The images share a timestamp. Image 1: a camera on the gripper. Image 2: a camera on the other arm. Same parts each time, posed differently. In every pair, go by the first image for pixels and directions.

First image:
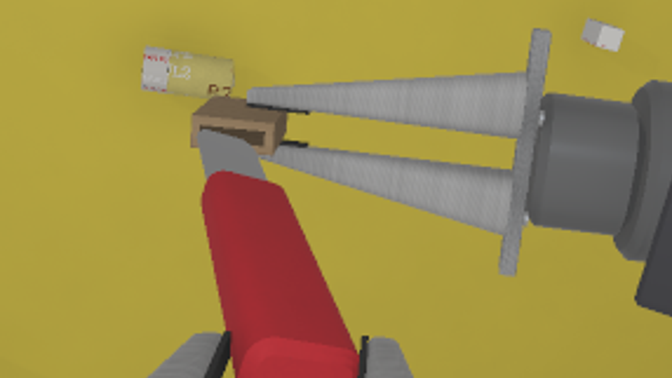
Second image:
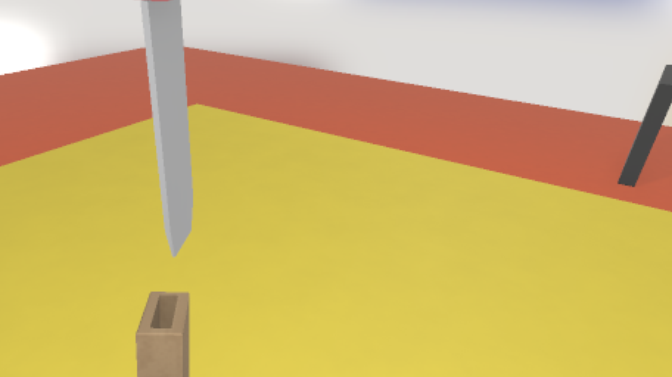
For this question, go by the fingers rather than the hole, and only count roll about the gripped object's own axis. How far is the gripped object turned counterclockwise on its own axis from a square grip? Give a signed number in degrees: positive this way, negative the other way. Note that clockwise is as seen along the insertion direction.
-18

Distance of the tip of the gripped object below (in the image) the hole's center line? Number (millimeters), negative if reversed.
-4.3

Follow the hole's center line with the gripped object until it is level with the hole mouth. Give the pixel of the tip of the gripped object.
(234, 122)

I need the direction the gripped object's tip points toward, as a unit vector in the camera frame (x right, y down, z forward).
[-0.37, -0.38, 0.85]

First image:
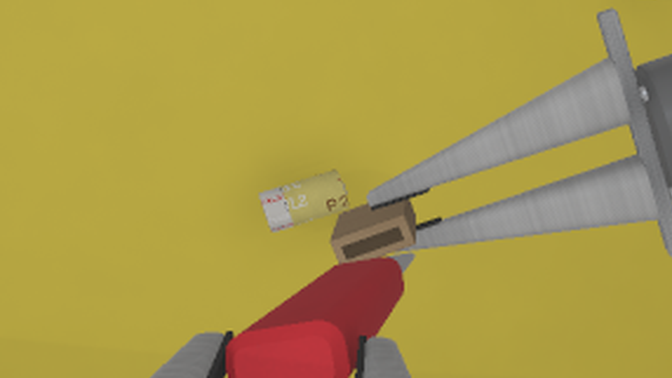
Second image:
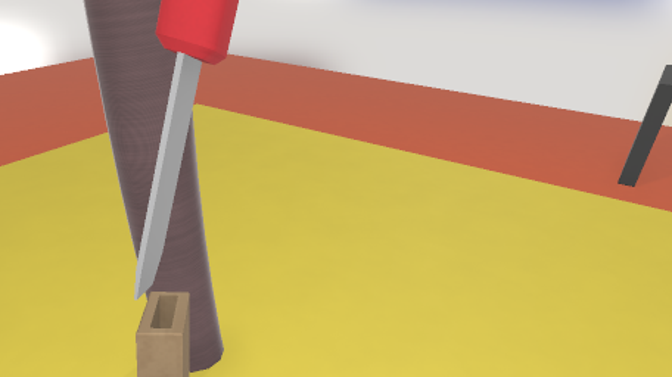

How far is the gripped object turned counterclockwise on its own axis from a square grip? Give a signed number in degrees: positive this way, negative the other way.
13

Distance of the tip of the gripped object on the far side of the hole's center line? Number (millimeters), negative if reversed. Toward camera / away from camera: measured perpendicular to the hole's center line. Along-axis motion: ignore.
1.2

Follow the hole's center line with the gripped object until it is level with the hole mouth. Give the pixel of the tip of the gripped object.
(392, 249)

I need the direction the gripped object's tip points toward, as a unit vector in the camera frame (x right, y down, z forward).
[0.01, -0.09, 1.00]
